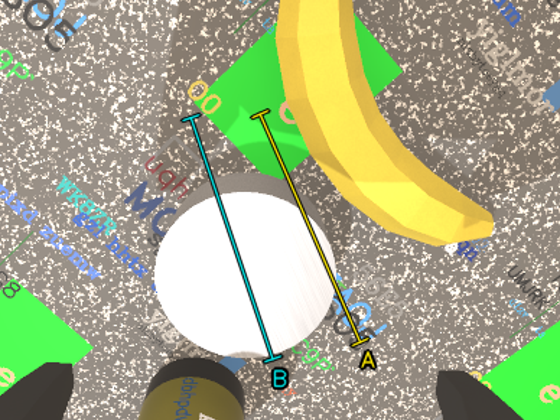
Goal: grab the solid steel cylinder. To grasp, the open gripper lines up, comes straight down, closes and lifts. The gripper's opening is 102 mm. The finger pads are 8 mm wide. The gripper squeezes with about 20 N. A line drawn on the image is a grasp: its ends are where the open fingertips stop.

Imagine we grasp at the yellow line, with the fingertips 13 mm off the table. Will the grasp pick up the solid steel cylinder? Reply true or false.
false
